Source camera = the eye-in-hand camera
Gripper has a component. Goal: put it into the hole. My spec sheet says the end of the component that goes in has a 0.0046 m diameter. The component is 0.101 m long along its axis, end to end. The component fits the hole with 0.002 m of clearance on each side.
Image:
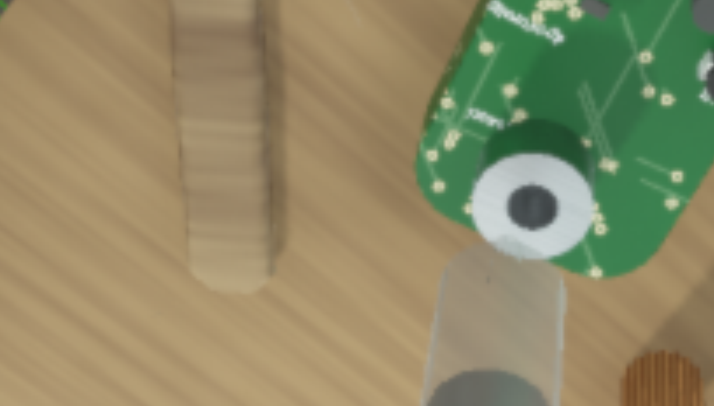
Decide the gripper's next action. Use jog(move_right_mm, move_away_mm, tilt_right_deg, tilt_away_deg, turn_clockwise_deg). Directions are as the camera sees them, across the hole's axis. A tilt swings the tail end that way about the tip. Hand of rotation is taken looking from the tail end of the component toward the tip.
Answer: jog(3.4, -0.4, 0, 0, 0)
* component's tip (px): (507, 243)
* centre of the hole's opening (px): (532, 207)
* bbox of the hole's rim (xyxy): [505, 184, 559, 230]
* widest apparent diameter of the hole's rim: 53 px
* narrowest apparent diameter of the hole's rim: 46 px
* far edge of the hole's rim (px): (530, 230)
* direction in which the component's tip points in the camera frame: [0.05, -0.61, 0.79]
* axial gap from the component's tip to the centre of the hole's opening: 1.07 cm
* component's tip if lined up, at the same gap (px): (529, 243)
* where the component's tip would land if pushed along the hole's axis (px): (511, 207)
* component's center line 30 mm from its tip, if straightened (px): (495, 360)
